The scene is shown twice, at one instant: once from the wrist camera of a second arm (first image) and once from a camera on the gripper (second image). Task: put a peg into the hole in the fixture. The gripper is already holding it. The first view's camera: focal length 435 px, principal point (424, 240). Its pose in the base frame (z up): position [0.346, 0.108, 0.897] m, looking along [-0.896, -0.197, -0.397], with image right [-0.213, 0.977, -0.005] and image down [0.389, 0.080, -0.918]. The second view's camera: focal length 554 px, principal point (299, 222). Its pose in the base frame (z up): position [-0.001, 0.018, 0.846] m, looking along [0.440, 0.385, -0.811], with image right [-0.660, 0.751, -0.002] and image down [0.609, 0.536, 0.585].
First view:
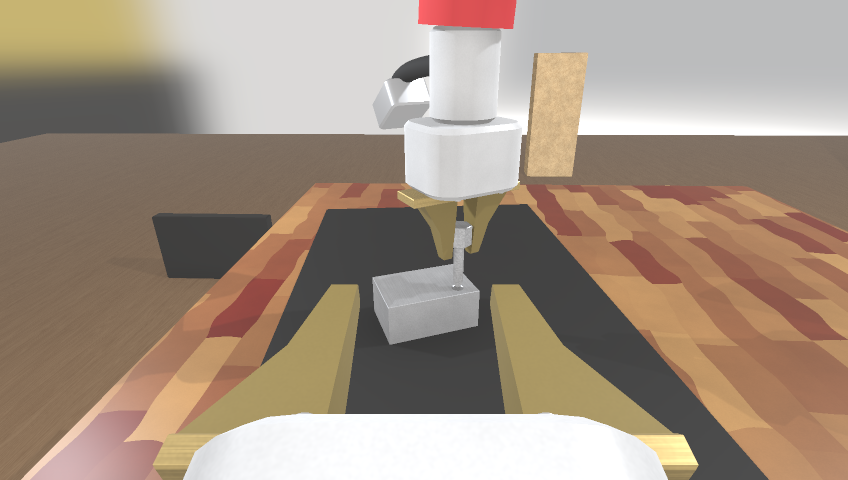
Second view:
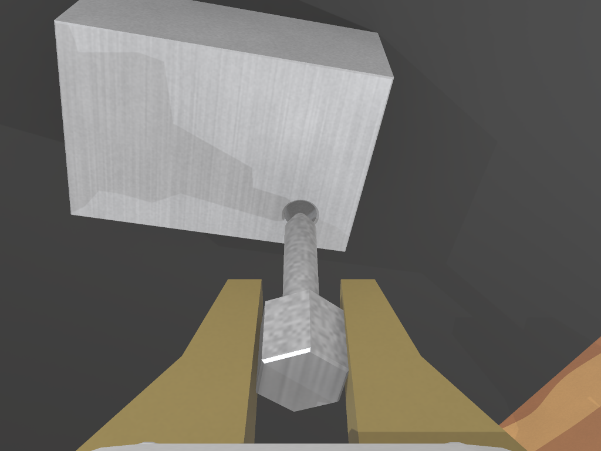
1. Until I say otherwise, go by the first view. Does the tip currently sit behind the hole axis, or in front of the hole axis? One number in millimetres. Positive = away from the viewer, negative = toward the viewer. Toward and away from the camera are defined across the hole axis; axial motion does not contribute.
0.0
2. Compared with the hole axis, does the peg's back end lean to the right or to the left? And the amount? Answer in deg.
0°
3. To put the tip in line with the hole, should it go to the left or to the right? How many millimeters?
0.0 mm
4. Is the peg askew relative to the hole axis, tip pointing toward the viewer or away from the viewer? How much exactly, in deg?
0°
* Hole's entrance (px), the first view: (457, 287)
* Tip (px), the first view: (457, 286)
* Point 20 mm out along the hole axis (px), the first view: (458, 264)
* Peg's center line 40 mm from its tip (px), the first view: (459, 237)
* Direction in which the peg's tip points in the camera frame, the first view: [0.00, 0.92, 0.40]
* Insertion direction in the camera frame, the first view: [0.01, 0.92, 0.40]
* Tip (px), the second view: (300, 218)
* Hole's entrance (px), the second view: (300, 215)
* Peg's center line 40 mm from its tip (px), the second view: (301, 340)
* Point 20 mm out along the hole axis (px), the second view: (300, 267)
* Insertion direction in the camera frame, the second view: [0.00, -0.59, 0.81]
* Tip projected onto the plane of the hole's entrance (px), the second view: (300, 215)
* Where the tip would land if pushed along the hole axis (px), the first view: (457, 287)
